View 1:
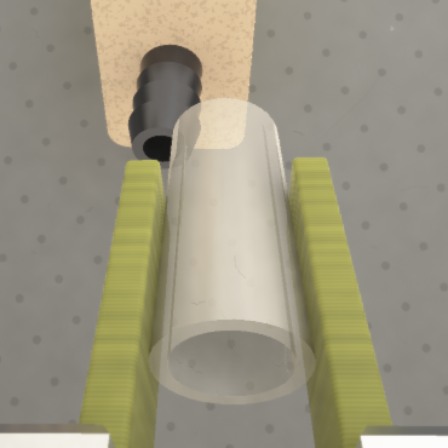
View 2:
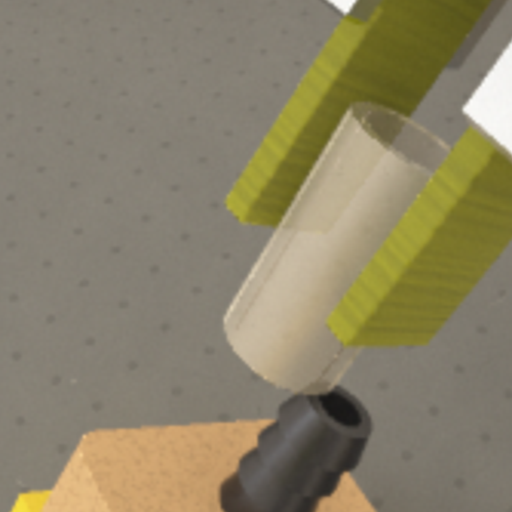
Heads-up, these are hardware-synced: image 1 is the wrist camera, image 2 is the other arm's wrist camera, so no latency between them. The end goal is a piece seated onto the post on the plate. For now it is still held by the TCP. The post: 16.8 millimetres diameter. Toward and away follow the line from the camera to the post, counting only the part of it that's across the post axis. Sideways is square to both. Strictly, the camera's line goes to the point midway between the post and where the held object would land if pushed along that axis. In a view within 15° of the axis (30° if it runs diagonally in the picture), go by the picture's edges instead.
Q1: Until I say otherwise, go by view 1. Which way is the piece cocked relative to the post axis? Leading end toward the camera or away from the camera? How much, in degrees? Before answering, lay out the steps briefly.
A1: Leading end at (225,138)
30 mm back along its center line: (229,276)
If it were straight, that would be at (229,282)
The difference has a component of 5.7 px toward the camera
At about 3.51 px/mm, that's 5.7 / 3.51 = 1.6 mm
Its back end leans asin(1.6 / 30) = 3° that way, so its leading end points away from the camera
Final answer: away, 3 deg
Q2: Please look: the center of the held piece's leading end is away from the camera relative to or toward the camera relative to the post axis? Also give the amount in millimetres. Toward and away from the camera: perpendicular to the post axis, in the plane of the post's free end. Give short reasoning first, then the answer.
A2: View 1: leading end at (225,138), post at (161,148)
View 2: leading end at (281,347), post at (340,408)
Let g be the gap along the axis, d the offset away from view 1's camera, and s the offset to the right in view 1
s ≈ 13.4 mm
In view 1 it looks -3.5 mm out along the axis: 0.75 g + 0.66 d - 0.06 s = -3.5
In view 2 it looks -14.1 mm across the axis (right is positive): 0.5 d - 0.87 s = -14.1
Solving: g = 0.7 mm, d = -4.9 mm
Final answer: toward, 4.9 mm
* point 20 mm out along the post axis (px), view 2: (409,320)
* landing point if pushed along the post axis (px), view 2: (279,351)
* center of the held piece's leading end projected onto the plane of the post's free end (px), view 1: (225,135)
